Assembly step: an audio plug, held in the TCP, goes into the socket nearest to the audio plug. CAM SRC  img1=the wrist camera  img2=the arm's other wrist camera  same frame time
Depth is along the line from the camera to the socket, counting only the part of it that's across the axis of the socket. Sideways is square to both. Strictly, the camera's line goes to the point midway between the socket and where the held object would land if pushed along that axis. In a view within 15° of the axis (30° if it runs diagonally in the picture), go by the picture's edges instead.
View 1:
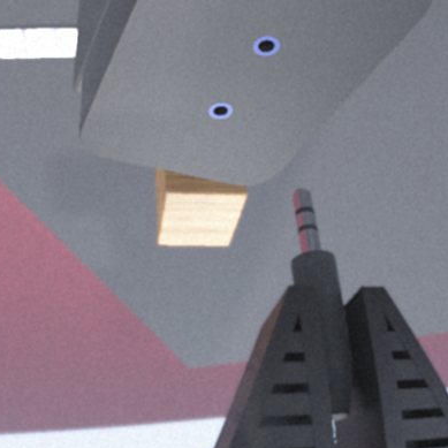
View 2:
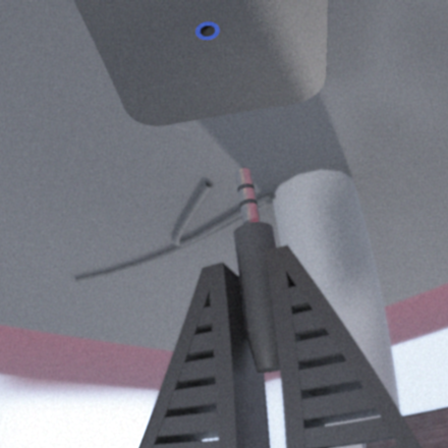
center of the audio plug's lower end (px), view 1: x=300, y=192
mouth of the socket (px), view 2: x=207, y=30
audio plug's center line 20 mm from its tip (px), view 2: x=257, y=260
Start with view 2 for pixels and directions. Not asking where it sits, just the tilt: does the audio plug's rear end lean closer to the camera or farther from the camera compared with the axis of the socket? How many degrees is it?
0.0°
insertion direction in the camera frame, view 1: [0.00, -0.92, 0.38]
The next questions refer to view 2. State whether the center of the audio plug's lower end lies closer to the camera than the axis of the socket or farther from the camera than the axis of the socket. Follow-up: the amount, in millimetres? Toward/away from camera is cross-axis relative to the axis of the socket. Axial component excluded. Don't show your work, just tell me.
2 mm farther
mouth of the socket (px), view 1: x=266, y=46
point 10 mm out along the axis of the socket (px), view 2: x=214, y=57
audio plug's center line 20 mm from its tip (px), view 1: x=318, y=293
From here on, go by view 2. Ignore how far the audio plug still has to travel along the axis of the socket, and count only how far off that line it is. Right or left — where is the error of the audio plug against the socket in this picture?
Right
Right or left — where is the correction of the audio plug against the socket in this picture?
Left
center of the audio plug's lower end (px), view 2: x=242, y=170
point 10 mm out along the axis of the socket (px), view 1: x=273, y=76
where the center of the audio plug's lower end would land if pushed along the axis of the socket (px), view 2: x=212, y=35
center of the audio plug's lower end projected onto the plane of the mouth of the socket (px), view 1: x=266, y=39
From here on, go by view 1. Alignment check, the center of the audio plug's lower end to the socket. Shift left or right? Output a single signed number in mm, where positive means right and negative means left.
0
